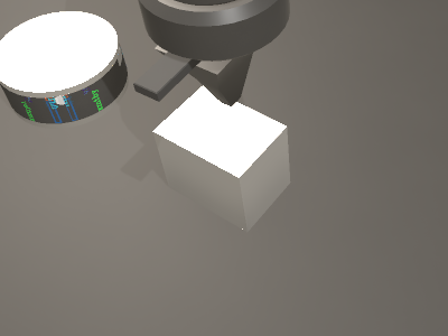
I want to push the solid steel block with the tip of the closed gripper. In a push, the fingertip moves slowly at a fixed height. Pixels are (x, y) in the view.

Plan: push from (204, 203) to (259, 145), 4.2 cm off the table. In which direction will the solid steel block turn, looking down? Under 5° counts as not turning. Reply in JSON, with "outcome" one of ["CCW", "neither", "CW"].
{"outcome": "CCW"}
